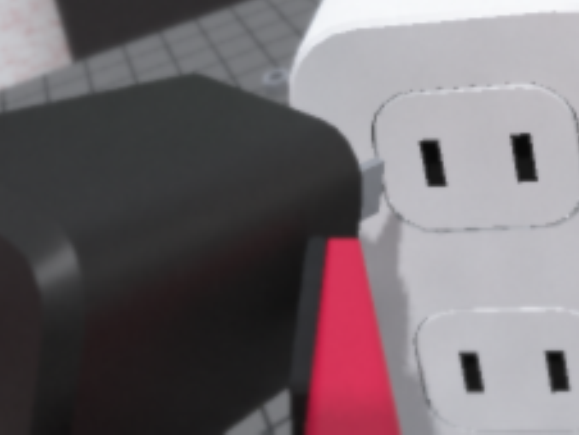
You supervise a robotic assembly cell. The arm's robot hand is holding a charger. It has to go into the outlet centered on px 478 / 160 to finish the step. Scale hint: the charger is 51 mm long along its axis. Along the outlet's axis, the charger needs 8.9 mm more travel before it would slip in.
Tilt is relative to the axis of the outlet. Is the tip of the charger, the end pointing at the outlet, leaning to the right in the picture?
Yes
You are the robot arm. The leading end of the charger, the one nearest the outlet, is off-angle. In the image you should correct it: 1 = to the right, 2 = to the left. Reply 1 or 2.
2
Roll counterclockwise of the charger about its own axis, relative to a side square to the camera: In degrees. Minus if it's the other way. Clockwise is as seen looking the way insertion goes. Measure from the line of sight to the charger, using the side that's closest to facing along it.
-34
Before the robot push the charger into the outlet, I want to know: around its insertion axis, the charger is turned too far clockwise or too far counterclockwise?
Too far clockwise
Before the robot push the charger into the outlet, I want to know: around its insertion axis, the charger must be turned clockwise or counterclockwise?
Counterclockwise
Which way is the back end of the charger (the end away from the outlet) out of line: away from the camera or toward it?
Toward it
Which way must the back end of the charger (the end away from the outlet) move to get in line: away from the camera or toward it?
Away from the camera
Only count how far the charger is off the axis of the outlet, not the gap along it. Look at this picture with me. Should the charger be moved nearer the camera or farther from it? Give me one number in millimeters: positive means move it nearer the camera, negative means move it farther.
-1 mm
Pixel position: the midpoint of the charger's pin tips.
(339, 167)
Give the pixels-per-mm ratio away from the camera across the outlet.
6.2
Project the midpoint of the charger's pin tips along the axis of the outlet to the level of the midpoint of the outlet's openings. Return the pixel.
(352, 125)
